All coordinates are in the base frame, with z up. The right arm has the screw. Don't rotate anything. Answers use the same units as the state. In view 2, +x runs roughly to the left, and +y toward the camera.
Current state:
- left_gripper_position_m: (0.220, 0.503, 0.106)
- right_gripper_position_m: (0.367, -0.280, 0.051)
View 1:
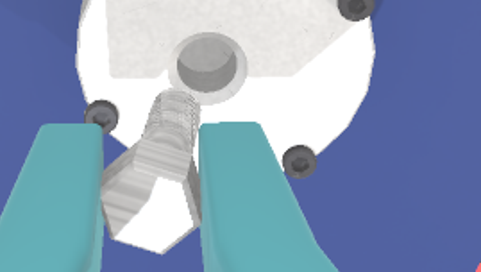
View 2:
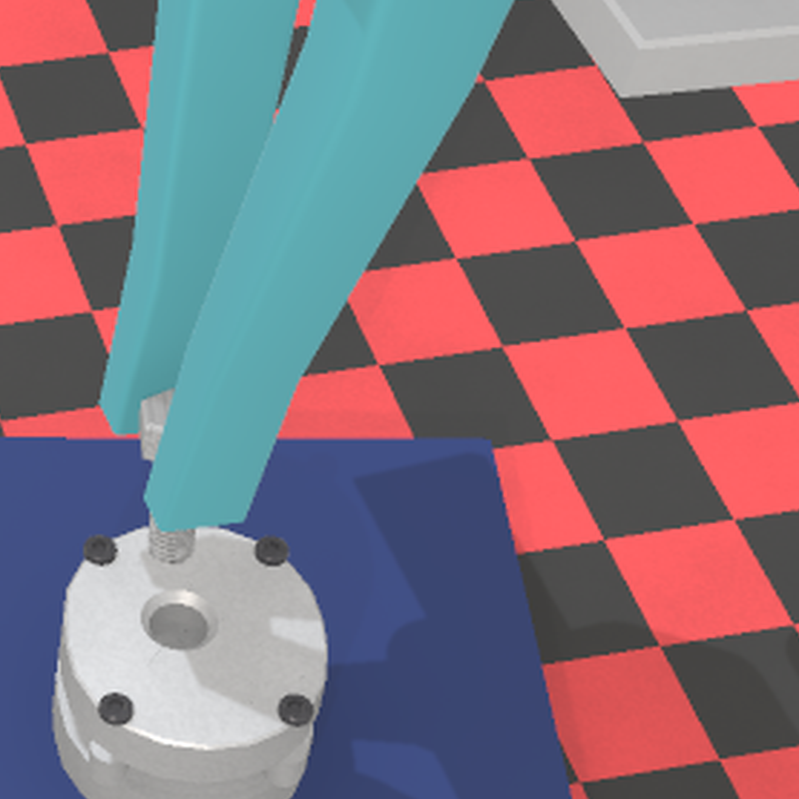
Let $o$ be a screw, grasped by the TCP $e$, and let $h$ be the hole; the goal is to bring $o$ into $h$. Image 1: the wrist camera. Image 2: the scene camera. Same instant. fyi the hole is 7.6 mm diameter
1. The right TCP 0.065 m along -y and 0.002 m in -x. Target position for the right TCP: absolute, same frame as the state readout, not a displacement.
(0.365, -0.345, 0.051)
